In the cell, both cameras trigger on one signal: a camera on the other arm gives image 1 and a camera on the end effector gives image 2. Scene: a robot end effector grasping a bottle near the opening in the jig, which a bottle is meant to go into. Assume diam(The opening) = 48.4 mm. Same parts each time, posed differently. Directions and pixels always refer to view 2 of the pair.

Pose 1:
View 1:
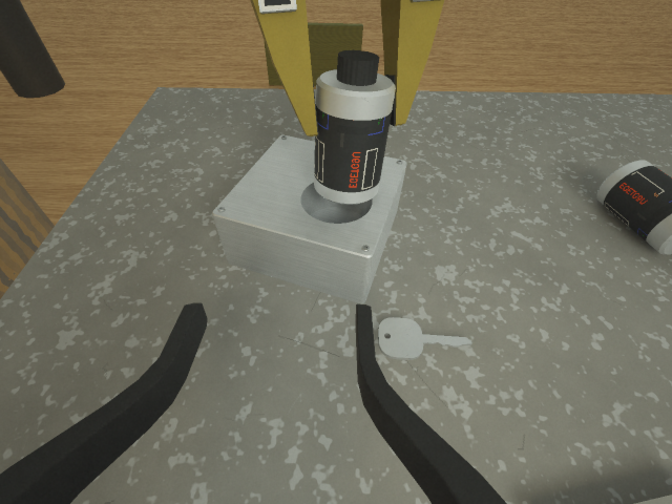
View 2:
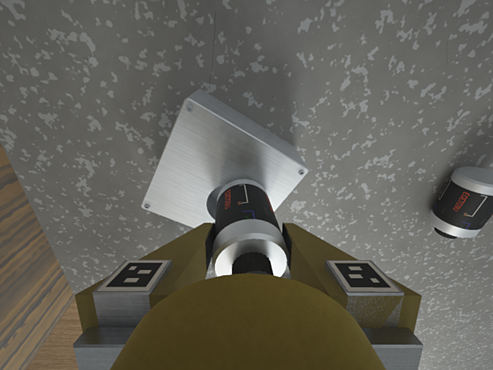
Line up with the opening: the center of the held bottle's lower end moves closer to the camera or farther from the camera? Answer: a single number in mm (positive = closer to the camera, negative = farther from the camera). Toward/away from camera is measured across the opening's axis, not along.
-8
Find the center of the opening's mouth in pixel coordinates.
(233, 206)

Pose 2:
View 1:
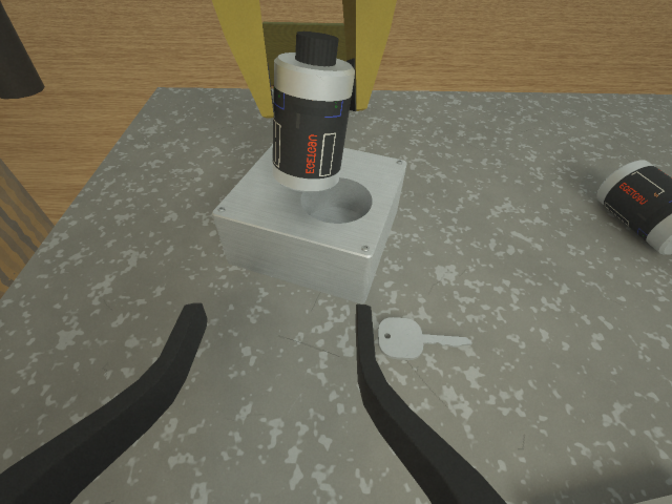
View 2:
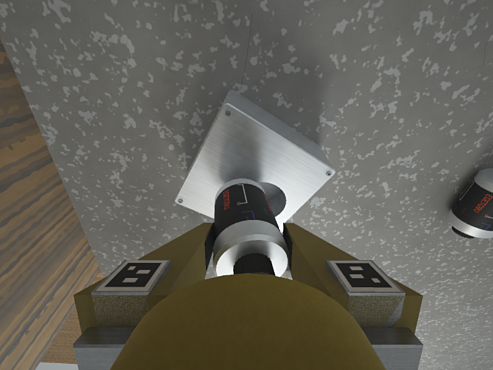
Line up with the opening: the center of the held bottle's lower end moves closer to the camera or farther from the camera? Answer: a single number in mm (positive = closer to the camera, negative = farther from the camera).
-13
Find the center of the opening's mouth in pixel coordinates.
(260, 202)

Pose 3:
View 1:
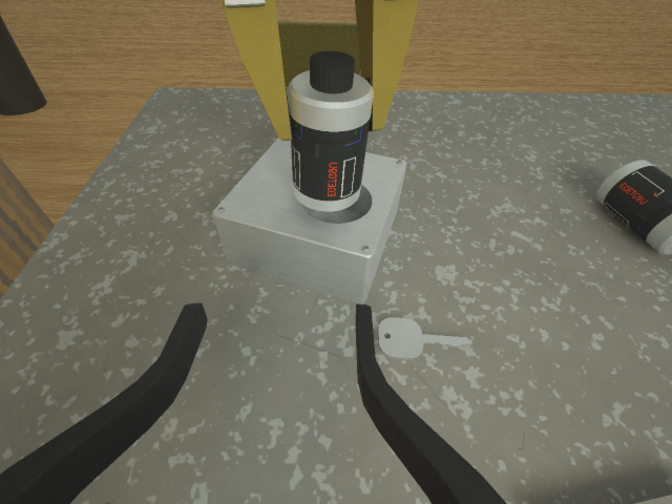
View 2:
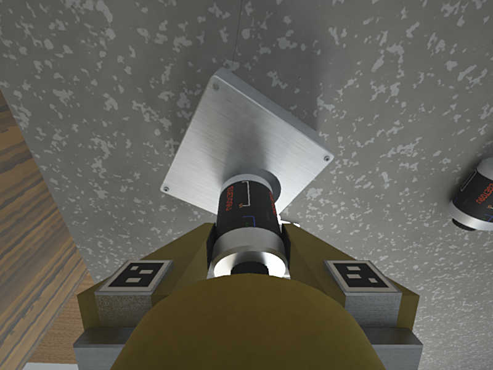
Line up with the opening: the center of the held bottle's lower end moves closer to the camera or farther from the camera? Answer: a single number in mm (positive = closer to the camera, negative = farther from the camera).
-2
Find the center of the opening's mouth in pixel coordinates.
(253, 191)

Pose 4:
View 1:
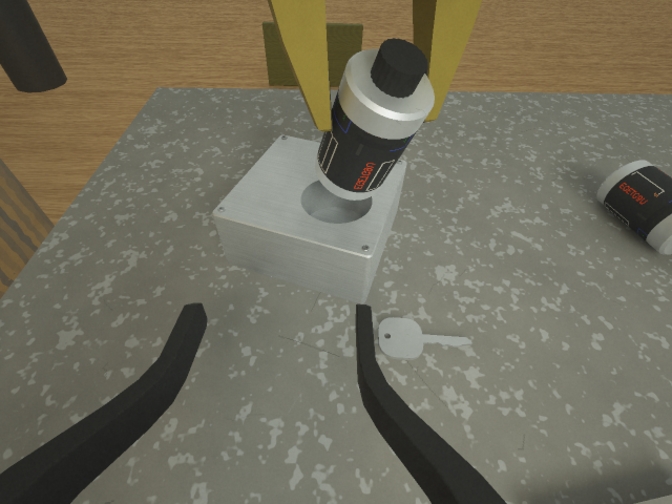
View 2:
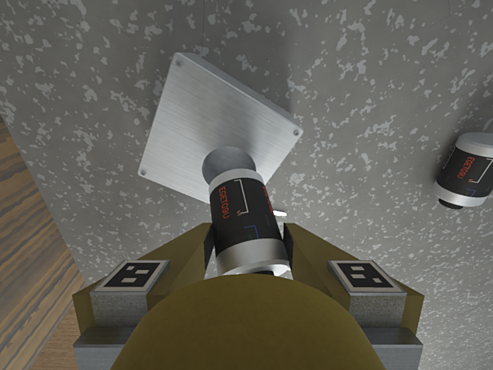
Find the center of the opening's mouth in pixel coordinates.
(229, 171)
